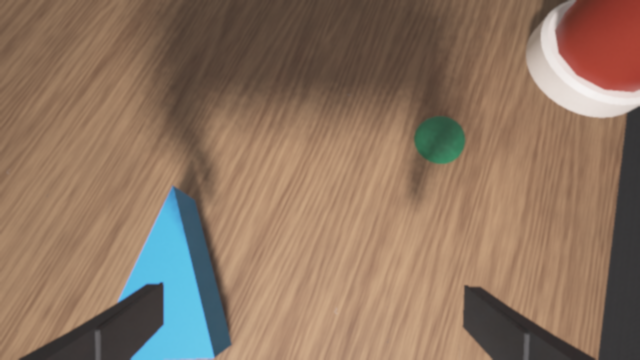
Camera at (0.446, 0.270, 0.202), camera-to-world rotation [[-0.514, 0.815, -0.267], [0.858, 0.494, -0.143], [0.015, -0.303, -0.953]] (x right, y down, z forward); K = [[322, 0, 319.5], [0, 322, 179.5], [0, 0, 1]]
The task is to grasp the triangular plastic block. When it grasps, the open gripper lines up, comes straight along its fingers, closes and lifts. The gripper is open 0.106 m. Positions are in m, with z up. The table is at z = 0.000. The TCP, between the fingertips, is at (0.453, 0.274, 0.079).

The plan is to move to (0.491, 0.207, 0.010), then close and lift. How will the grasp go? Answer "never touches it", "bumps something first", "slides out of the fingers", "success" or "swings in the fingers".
success
